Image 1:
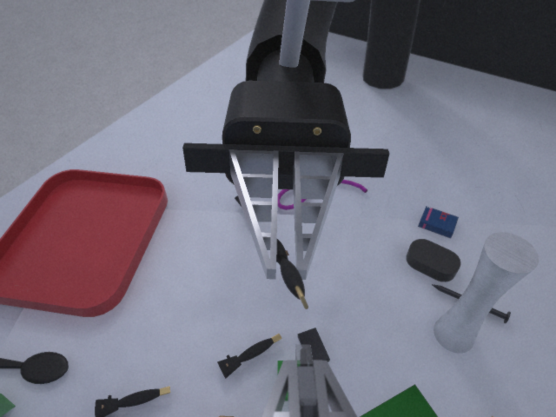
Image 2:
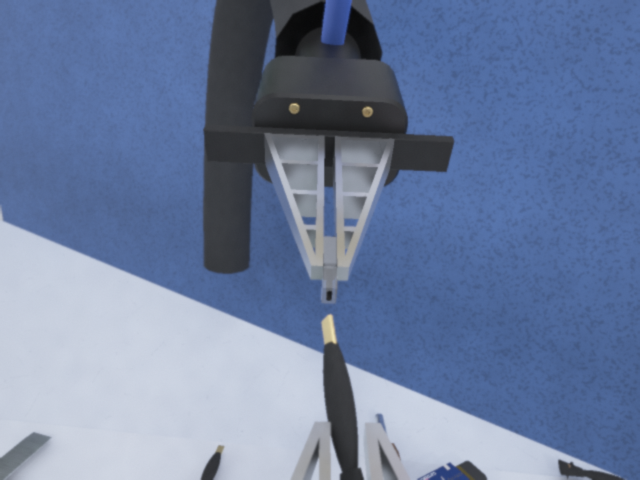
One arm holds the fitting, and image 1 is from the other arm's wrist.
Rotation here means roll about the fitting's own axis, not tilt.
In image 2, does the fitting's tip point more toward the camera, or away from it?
Away
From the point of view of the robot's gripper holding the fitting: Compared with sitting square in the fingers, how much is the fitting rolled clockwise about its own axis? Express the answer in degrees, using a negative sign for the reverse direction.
24
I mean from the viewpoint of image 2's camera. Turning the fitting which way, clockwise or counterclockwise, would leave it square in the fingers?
Counterclockwise
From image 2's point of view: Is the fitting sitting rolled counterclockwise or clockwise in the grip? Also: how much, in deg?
Clockwise, 24°
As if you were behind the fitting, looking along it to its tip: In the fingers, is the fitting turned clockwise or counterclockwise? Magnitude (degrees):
Clockwise, 24°
